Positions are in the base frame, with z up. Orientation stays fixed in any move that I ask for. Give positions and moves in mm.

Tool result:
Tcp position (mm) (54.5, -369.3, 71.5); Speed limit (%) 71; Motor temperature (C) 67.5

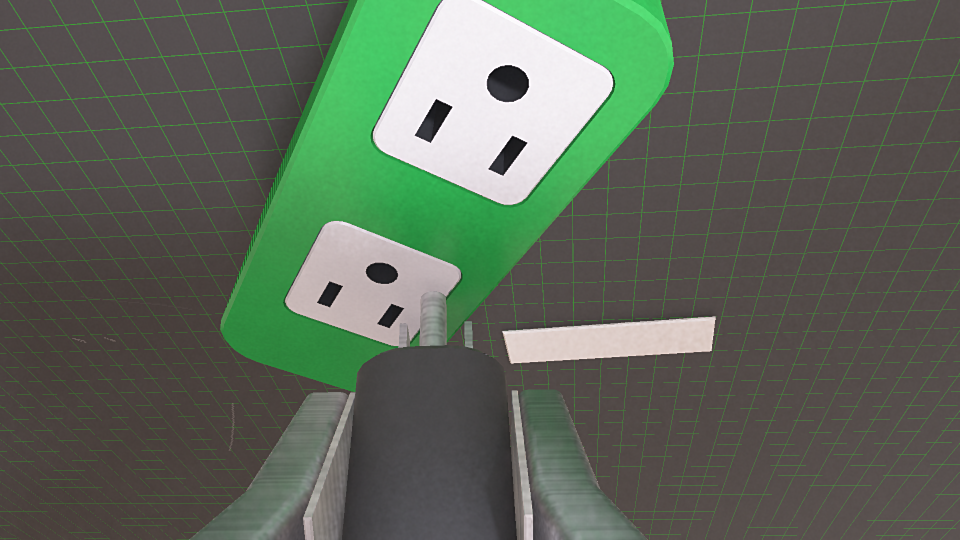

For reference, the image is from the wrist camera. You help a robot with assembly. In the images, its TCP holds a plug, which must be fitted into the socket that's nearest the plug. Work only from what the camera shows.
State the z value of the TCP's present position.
71.5 mm

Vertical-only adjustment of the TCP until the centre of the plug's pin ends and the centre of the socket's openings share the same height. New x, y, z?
(54.5, -369.3, 70.4)

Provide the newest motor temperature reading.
67.5 C

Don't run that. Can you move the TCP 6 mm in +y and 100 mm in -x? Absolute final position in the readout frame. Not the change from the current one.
(-45.5, -363.3, 71.5)
